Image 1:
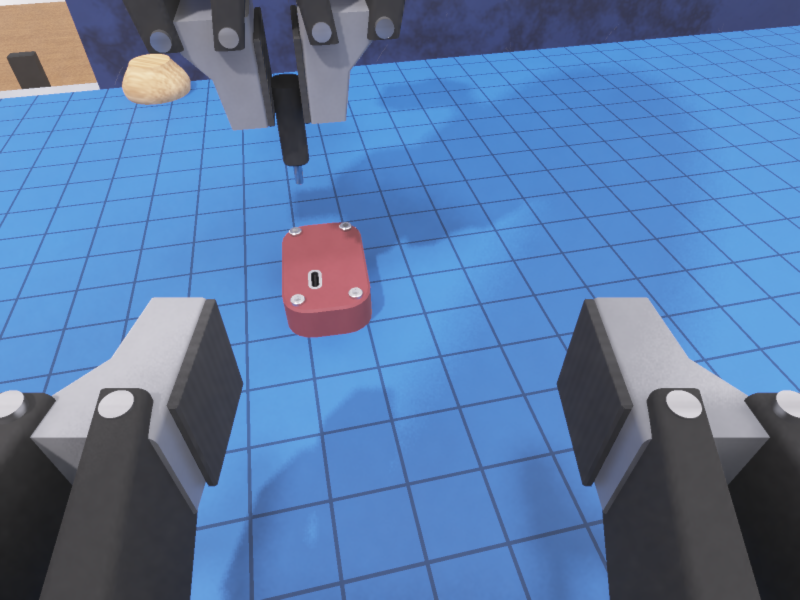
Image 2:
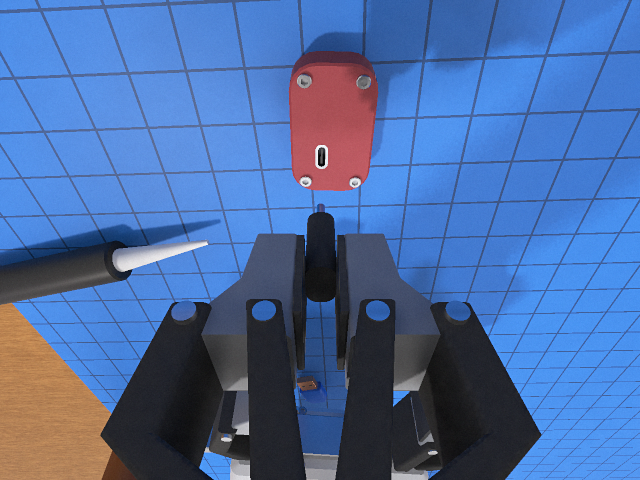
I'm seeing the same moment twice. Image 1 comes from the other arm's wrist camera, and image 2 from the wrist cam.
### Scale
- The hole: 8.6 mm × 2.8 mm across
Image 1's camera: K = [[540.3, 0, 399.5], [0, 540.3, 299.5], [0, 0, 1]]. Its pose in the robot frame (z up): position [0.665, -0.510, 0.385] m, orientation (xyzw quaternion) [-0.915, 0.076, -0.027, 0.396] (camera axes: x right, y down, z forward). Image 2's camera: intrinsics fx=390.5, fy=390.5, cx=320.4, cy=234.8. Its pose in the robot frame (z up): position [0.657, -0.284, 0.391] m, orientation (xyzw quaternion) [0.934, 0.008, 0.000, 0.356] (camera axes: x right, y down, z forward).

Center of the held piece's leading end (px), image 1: (299, 178)
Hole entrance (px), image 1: (315, 279)
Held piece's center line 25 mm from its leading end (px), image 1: (287, 98)
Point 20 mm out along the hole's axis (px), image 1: (307, 233)
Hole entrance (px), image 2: (321, 157)
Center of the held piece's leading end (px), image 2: (320, 214)
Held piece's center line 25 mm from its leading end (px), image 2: (320, 271)
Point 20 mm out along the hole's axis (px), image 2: (321, 186)
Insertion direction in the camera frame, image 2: [0.01, -0.67, 0.75]
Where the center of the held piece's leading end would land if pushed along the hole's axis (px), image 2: (321, 150)
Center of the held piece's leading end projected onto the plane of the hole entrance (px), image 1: (314, 273)
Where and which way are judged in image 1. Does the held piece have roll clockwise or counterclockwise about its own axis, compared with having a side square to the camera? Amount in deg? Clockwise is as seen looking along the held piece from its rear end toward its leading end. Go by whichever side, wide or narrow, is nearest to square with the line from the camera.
Clockwise, 2°
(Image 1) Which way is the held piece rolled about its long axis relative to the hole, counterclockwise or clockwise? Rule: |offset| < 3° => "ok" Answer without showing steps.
ok
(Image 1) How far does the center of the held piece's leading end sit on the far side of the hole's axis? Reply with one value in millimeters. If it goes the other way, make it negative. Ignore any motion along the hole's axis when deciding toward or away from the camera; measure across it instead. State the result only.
3
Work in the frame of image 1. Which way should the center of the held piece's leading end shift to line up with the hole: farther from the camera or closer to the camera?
Closer
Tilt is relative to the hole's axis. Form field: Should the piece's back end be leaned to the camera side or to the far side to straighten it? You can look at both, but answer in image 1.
The back end should be leaned 3° to the camera side.
